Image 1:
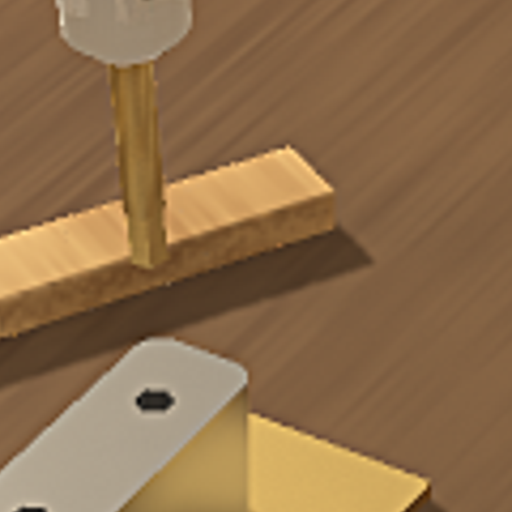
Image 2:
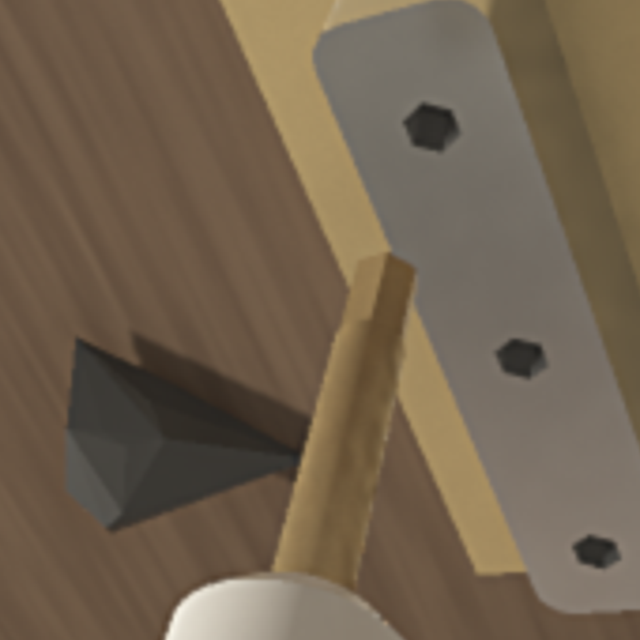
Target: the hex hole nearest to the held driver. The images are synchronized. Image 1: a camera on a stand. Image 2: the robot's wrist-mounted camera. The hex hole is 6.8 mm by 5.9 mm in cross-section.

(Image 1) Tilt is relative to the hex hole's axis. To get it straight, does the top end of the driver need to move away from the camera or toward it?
Away

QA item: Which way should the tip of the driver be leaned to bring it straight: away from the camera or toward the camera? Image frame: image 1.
The tip should be leaned 3.4° toward the camera.

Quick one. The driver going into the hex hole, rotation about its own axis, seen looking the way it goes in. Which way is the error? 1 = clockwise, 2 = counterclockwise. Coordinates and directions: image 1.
1

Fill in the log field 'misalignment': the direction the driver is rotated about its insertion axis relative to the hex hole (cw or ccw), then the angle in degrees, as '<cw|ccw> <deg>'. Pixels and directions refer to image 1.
cw 21.6

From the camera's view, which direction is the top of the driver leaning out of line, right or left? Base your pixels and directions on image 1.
Left

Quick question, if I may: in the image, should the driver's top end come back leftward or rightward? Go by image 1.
It should come back 2.7° rightward.

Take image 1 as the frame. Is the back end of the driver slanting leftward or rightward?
It slants leftward.
